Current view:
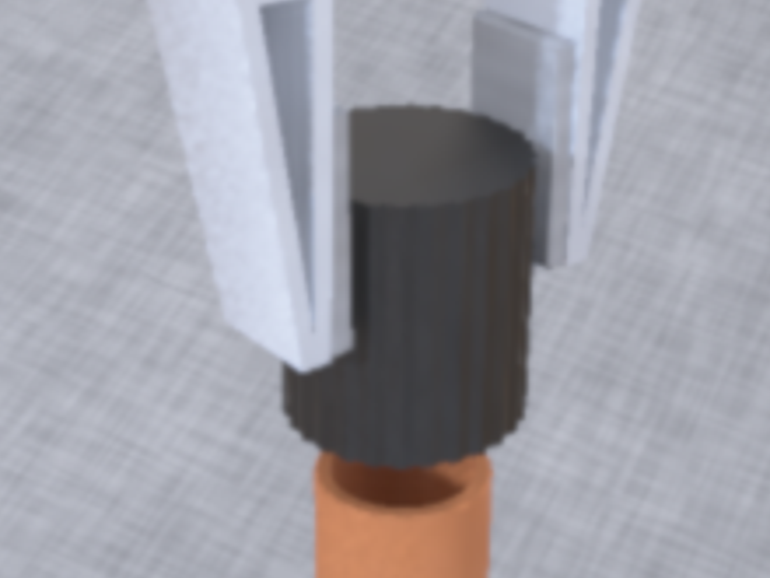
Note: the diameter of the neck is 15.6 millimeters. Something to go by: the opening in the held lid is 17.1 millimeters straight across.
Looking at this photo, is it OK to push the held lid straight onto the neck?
Yes. It's lined up and straight, so push it straight on.
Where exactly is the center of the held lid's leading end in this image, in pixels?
(404,401)
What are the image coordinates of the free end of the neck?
(403,466)
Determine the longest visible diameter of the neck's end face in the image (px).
179 px
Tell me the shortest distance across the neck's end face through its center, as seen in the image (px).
99 px
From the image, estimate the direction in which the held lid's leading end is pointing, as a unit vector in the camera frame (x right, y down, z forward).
[-0.02, 0.89, 0.45]
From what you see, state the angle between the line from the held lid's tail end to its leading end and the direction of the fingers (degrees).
0°
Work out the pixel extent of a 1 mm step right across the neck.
11.5
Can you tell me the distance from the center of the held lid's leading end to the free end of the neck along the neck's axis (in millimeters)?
7 mm
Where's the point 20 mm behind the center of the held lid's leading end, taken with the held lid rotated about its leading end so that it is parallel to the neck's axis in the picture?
(406,184)
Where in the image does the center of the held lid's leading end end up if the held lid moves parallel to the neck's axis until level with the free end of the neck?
(404,466)
